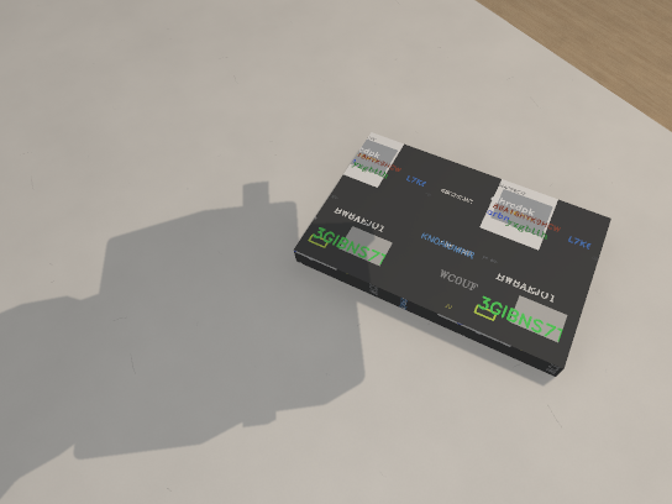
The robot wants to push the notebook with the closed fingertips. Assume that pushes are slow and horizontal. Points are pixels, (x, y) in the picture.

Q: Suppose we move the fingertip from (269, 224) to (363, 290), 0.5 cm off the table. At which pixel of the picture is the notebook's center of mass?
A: (452, 240)

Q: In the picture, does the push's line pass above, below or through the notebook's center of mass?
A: Below it

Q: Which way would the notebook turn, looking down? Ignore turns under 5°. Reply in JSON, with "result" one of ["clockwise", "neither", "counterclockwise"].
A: {"result": "counterclockwise"}
